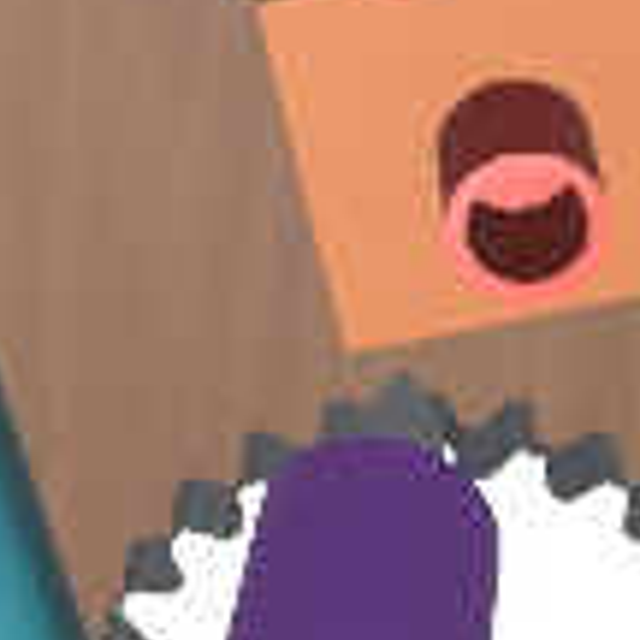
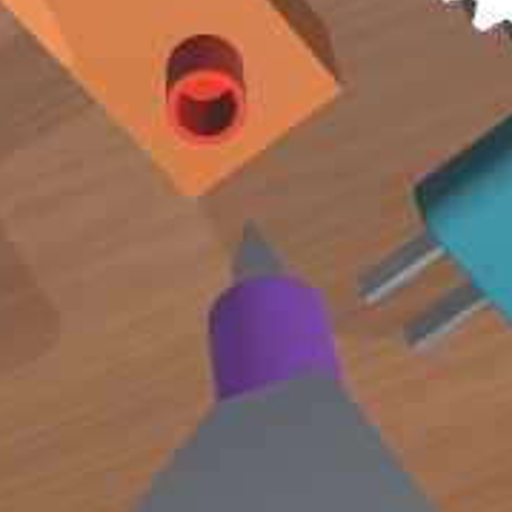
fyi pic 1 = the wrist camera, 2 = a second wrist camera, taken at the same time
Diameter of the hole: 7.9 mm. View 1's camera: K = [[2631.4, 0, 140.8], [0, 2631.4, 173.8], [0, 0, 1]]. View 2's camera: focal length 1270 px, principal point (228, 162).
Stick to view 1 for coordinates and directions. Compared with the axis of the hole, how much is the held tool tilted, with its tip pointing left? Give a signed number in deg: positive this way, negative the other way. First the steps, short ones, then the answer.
Tip at (406, 374)
20 mm back along its center line: (372, 569)
If it were straight, that would be at (419, 568)
The difference has a component of 47.1 px left
At about 19.8 px/mm, that's 47.1 / 19.8 = 2.4 mm
Its rear end leans asin(2.4 / 20) = 7° that way, so its tip points right
Answer: -7
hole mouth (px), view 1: (527, 228)
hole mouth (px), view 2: (206, 108)
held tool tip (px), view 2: (248, 223)
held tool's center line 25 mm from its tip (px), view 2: (275, 371)
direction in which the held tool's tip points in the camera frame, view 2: [-0.10, -0.55, 0.83]
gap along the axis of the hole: 17.0 mm
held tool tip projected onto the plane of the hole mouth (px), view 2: (241, 156)
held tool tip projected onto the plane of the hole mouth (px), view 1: (396, 242)
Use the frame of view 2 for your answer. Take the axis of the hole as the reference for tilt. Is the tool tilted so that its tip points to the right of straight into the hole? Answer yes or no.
no
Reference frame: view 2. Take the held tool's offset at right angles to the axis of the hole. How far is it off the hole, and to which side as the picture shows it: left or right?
4.0 mm to the right
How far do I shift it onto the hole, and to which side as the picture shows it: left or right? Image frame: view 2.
4.0 mm to the left
